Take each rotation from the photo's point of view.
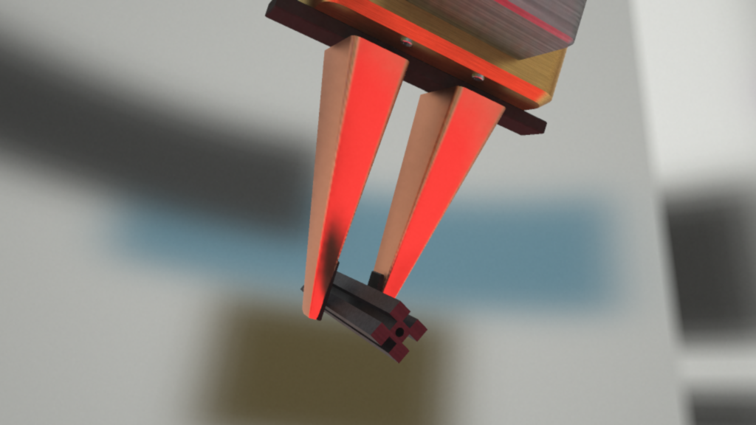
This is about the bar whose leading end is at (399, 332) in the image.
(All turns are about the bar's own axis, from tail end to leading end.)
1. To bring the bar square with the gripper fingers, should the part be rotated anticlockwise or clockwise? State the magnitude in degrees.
anticlockwise, 27.2 degrees
